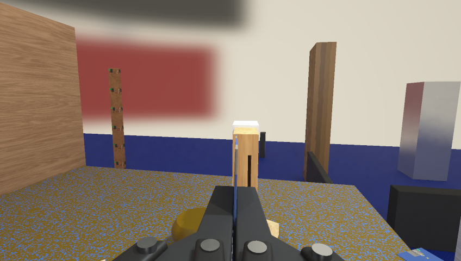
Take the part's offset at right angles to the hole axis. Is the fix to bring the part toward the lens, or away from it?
Away from the lens, 24.3 mm.

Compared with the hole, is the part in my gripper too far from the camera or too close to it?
It's too close to the camera.

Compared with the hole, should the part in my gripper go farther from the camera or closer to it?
It should go farther from the camera.

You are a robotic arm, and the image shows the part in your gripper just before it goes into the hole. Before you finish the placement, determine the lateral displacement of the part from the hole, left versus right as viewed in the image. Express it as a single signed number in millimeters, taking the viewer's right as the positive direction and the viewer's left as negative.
-11.1 mm

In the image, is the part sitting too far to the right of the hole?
No

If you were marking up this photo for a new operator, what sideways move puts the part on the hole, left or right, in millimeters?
Right, 11.1 mm

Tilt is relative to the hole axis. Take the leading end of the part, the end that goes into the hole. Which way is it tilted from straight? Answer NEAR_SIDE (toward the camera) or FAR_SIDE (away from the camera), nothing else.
FAR_SIDE

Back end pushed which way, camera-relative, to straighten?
Away from the camera.

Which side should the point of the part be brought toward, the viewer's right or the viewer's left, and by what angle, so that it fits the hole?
The viewer's right, 2°

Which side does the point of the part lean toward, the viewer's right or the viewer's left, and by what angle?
The viewer's left, 2°
